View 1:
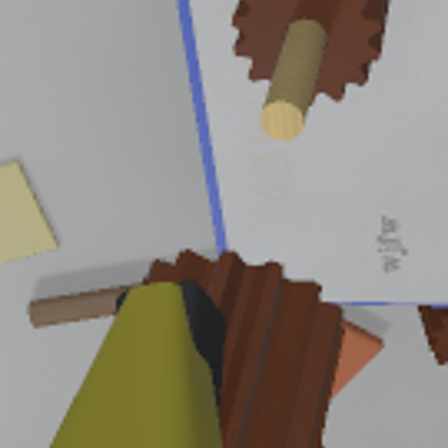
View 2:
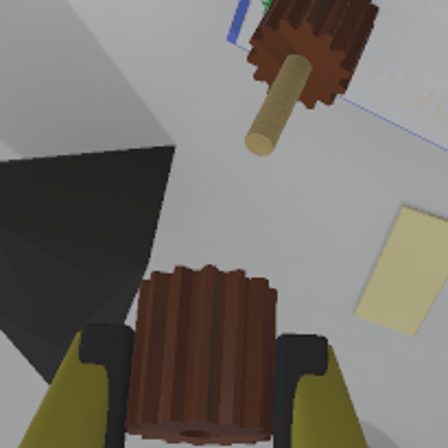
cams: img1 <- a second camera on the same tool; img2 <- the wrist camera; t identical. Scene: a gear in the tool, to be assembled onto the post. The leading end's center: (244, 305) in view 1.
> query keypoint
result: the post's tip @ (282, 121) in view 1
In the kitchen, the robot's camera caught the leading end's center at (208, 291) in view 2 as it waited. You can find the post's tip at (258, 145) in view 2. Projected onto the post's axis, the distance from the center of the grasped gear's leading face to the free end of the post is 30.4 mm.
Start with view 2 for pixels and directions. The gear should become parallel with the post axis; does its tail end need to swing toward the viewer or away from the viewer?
toward
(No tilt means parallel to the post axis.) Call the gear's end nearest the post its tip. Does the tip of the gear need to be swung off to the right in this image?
Yes.
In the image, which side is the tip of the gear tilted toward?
Left
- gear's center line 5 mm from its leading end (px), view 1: (231, 350)
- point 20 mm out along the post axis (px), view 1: (253, 218)
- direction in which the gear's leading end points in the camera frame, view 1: [0.21, -0.84, 0.50]
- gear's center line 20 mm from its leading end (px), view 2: (200, 426)
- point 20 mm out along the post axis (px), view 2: (215, 231)
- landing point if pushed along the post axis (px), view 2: (275, 151)
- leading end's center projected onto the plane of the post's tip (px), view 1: (288, 143)
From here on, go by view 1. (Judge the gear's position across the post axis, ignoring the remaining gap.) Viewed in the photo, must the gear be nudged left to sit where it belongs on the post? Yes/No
Yes
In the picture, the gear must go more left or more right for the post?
More left
